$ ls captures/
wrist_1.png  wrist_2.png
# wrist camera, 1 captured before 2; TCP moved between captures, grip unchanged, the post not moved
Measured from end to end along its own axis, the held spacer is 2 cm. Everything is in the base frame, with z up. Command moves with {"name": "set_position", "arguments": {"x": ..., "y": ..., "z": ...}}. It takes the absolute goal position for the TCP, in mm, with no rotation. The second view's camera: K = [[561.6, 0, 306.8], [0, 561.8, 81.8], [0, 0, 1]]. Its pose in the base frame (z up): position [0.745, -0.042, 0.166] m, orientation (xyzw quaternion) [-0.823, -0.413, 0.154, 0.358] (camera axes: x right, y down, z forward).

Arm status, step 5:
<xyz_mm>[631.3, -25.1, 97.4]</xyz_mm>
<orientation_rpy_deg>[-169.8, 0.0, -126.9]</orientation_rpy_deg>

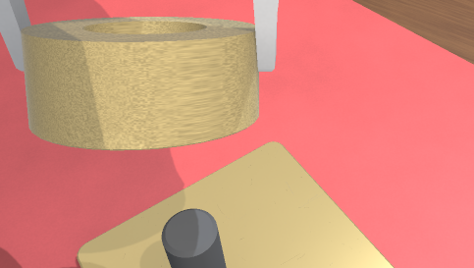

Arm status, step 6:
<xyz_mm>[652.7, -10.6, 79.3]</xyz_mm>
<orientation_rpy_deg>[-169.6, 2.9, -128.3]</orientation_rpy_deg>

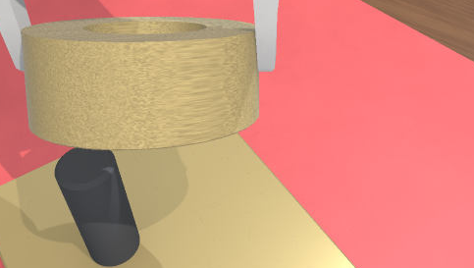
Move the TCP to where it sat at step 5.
{"name": "set_position", "arguments": {"x": 631.3, "y": -25.1, "z": 97.4}}
